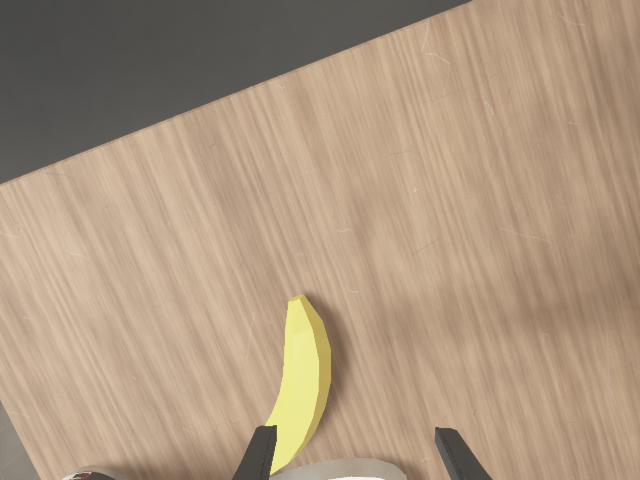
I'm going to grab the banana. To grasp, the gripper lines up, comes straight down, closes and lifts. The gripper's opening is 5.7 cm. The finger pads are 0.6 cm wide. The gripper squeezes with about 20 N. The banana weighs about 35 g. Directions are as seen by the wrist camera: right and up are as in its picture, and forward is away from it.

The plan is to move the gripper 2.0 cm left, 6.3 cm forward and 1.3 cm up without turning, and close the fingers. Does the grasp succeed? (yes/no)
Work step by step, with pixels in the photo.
Open fingertips: [256, 342] and [359, 343]
Their height above the table: 0.8 cm
Way in: clear.
The fingers overlap it by 1.4 cm from their tips.
Width at the pads: 2.4 cm
Once gripped, the pads press on it head-on.
Weight: about 35 g
Center of mass: [295, 397], 3.1 cm horizontally from the middle of where it's gripped
The pads can hold that.
Answer: yes

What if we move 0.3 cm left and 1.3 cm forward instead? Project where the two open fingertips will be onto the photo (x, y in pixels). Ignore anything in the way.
[272, 413] and [414, 415]

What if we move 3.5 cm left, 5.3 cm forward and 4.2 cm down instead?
[222, 455] and [332, 456]

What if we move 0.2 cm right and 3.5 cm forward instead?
[291, 389] and [413, 390]

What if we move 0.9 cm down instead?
[277, 455] and [434, 458]

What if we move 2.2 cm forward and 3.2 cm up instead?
[283, 328] and [417, 329]
